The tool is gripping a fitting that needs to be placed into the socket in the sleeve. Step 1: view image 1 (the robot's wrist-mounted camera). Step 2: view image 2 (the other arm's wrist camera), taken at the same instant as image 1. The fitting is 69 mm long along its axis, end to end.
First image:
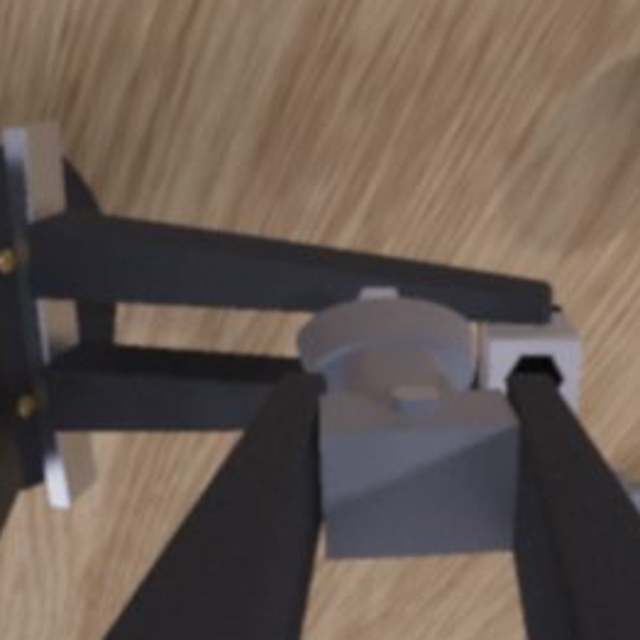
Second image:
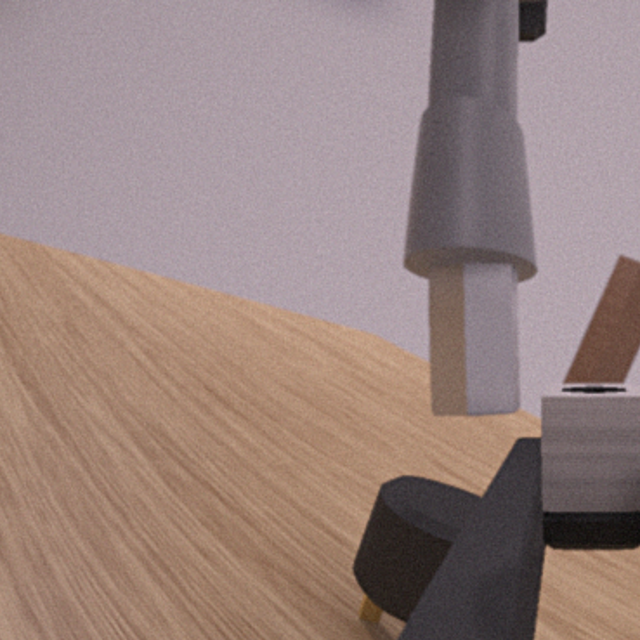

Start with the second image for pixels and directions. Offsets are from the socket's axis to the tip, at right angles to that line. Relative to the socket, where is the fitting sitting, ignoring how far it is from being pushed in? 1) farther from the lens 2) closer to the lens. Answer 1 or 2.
2
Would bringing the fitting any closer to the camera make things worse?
Yes
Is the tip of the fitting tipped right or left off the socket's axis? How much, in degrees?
right, 1°
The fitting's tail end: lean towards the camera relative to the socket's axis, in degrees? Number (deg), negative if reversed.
-4
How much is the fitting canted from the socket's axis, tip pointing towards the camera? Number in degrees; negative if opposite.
4
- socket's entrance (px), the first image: (534, 380)
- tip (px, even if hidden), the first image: (378, 312)
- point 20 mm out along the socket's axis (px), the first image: (553, 425)
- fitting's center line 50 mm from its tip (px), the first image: (404, 425)
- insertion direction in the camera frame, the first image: [-0.01, -0.31, 0.95]
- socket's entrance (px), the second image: (594, 389)
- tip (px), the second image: (477, 413)
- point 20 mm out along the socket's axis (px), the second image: (593, 261)
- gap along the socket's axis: 0.5 mm
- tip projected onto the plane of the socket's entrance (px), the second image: (477, 417)
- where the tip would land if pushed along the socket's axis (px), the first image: (378, 312)
